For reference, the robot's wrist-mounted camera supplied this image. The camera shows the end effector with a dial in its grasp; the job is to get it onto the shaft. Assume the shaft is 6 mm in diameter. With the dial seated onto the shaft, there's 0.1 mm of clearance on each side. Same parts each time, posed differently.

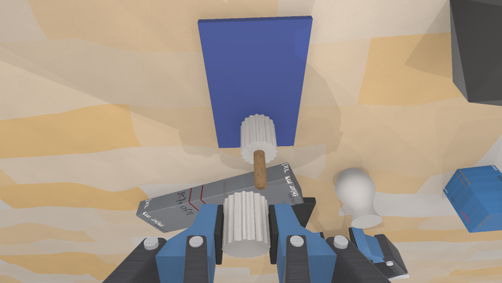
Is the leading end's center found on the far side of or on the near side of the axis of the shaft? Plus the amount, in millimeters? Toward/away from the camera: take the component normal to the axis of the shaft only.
0 mm
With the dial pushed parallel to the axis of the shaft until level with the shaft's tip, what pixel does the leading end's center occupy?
(245, 188)

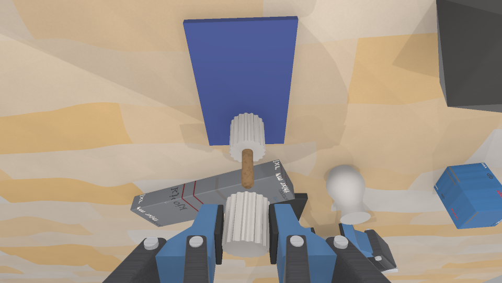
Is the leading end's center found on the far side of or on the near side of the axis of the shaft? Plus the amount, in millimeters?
Near side, 2 mm
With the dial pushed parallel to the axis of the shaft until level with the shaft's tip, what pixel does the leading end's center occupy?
(247, 185)

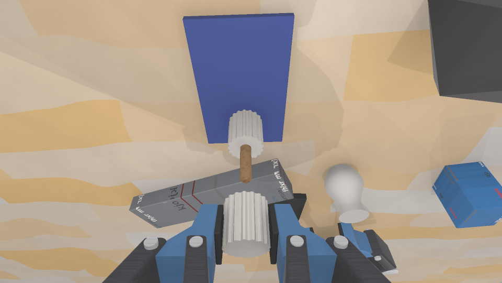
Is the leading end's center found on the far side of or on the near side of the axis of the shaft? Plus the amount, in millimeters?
0 mm
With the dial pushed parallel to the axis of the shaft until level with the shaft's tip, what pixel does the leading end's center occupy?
(245, 181)

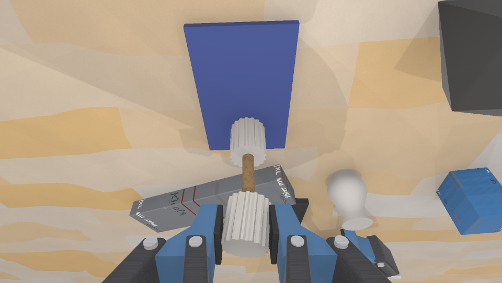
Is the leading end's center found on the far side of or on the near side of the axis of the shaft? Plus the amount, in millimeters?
Near side, 1 mm
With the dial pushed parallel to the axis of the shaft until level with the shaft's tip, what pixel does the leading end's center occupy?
(249, 191)

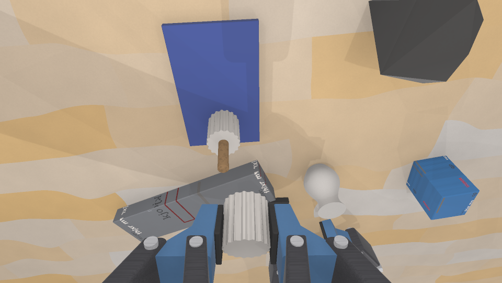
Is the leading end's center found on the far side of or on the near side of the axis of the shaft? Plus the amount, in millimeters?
Near side, 1 mm
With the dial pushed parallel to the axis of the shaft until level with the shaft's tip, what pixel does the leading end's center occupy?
(243, 168)

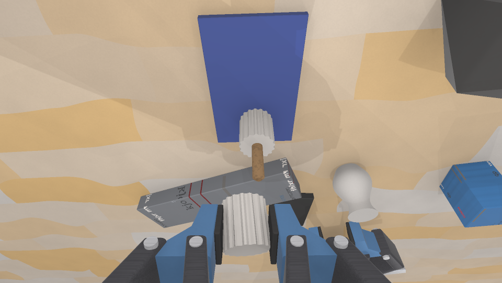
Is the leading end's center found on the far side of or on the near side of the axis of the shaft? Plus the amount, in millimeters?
Near side, 1 mm
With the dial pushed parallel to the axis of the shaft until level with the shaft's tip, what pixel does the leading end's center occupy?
(243, 178)

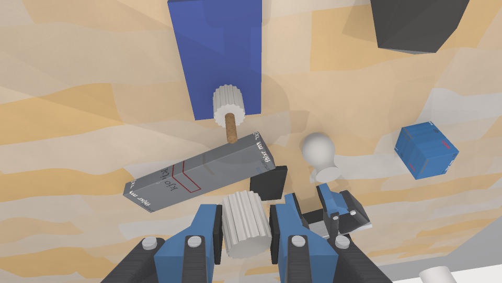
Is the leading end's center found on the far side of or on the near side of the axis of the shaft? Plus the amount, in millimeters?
0 mm
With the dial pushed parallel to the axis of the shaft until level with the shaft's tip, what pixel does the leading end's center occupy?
(232, 141)

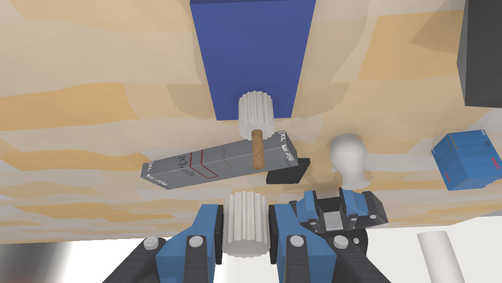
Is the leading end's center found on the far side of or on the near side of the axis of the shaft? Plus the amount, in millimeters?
Near side, 4 mm
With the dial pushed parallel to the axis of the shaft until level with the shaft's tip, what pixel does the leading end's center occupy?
(244, 166)
